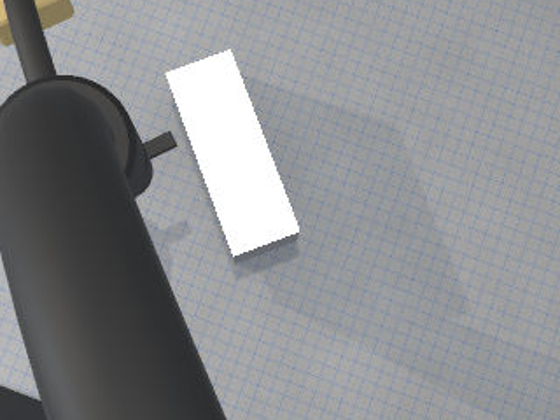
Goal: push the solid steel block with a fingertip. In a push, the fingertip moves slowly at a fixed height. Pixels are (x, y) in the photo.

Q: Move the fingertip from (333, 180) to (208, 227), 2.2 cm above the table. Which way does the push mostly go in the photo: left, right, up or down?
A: left

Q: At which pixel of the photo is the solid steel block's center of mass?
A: (232, 159)

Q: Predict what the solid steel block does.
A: It slides, and turns clockwise by about 50° (seen from above).
